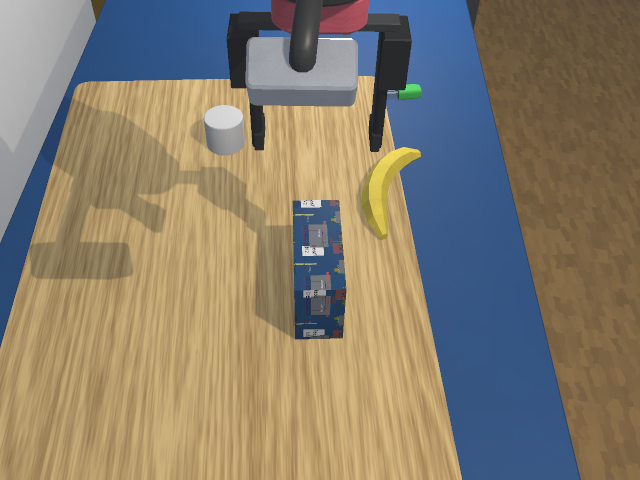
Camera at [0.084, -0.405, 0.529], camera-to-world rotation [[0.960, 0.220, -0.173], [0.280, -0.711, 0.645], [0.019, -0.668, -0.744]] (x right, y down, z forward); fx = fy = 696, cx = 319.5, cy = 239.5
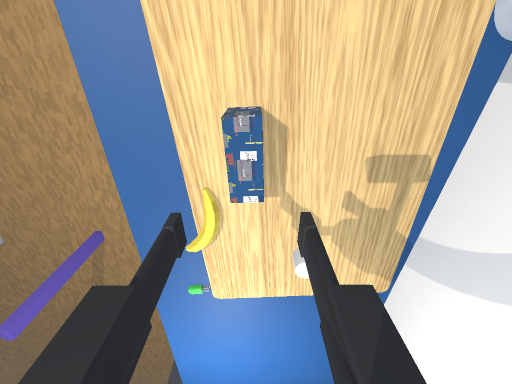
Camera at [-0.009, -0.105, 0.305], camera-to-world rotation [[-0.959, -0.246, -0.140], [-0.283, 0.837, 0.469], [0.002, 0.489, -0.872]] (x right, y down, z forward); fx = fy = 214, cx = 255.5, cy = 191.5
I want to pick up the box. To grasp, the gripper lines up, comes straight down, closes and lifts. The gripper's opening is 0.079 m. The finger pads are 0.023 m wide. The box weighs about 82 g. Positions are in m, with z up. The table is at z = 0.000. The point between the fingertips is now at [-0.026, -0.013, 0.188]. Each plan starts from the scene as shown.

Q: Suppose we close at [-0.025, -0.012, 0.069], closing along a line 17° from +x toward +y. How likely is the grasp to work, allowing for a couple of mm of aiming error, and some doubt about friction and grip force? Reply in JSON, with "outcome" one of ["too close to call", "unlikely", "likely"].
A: {"outcome": "too close to call"}

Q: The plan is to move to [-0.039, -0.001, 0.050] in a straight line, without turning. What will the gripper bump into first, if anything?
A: Nothing

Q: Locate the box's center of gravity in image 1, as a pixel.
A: [317, 268]

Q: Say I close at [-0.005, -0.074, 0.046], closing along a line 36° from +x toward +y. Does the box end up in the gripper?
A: No.

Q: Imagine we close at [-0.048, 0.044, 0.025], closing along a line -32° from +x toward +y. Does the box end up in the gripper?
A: No

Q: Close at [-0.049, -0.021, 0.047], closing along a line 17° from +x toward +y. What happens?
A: A finger hits the box on the way in.
